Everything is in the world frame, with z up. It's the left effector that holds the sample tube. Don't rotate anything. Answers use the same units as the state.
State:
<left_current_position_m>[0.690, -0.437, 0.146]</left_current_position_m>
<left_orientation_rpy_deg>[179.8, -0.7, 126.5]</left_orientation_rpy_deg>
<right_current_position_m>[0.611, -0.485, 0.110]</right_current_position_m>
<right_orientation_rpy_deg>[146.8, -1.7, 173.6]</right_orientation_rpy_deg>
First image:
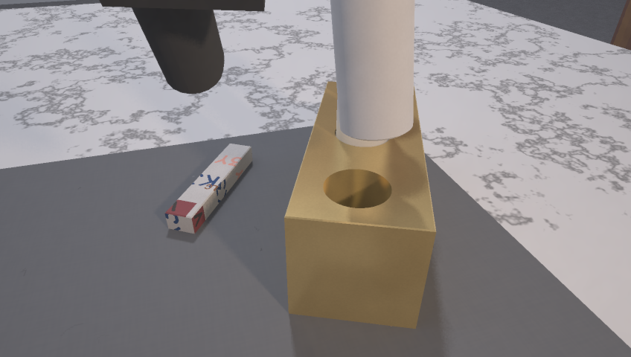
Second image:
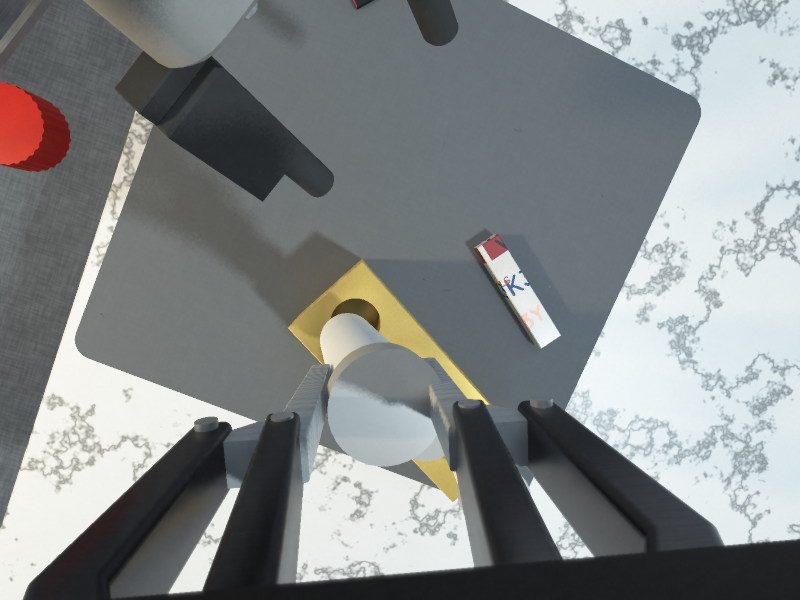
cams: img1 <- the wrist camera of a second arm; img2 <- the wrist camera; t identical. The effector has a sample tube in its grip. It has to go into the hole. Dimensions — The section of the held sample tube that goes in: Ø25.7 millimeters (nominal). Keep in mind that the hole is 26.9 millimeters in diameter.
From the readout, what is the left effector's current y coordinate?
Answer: -0.437 m
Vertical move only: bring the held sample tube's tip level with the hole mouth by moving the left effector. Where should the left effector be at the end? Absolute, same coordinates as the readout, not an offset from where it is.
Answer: [0.690, -0.437, 0.120]
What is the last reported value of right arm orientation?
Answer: [146.8, -1.7, 173.6]
